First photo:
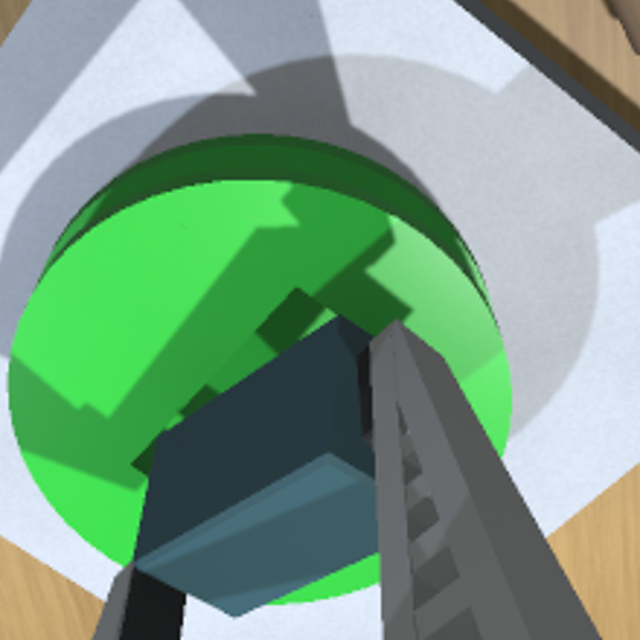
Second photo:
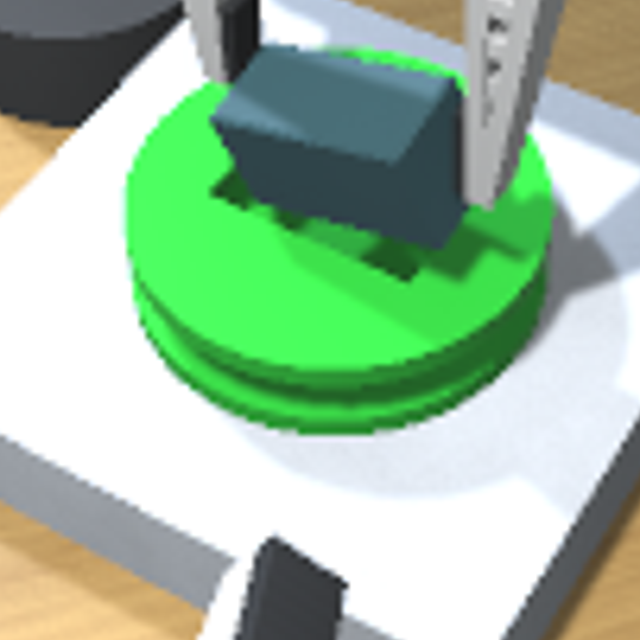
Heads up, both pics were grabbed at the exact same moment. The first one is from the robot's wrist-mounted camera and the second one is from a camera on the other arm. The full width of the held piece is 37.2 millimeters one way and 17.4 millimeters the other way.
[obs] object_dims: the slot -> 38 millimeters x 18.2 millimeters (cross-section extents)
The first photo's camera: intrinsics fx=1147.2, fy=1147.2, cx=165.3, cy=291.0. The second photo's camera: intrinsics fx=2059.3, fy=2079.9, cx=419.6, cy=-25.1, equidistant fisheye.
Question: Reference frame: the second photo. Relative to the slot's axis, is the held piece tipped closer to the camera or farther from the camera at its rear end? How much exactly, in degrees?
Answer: Farther, 2 degrees
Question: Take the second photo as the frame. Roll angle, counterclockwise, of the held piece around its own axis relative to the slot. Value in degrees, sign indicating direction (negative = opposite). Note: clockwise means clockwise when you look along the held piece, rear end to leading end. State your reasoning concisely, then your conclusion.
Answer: Across its leading end, its midline runs from (350, 226) to (401, 151)
Matched to the slot, that would run from (352, 226) to (400, 151)
So it's rolled about 3° clockwise
=> -3
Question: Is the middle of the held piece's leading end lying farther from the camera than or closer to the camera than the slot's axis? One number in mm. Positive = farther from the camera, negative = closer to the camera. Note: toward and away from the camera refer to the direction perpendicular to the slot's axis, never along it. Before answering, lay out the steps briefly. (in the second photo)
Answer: The second photo: leading end at (376, 188), slot at (335, 201)
The first photo: leading end at (292, 406), slot at (260, 415)
Let g be the gap along the axis, d the offset away from the second photo's camera, and s the offset to the right in the second photo
s ≈ 6.6 mm
In the second photo it looks 1.8 mm out along the axis: 0.68 g + 0.74 d - 0.01 s = 1.8
In the first photo it looks 4.1 mm across the axis (right is positive): -1.0 d + 0.06 s = 4.1
Solving: g = 6.8 mm, d = -3.7 mm
=> -3.7
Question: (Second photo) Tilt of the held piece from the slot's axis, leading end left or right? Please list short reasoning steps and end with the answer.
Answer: Leading end at (376, 188)
20 mm back along its center line: (330, 102)
If it were straight, that would be at (375, 98)
The difference has a component of 45.1 px left
At about 6.58 px/mm, that's 45.1 / 6.58 = 6.9 mm
Its rear end leans asin(6.9 / 20) = 20° that way, so its leading end points right
=> Right
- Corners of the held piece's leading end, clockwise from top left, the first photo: (165, 433), (340, 314), (435, 377), (252, 482)
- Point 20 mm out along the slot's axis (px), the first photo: (254, 504)
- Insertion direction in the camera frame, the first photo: [0.11, -0.46, 0.88]
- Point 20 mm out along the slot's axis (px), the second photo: (332, 113)
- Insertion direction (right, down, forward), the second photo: [0.00, 0.75, 0.66]
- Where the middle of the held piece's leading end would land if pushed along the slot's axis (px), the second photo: (376, 217)
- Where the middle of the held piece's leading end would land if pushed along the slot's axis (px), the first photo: (292, 379)
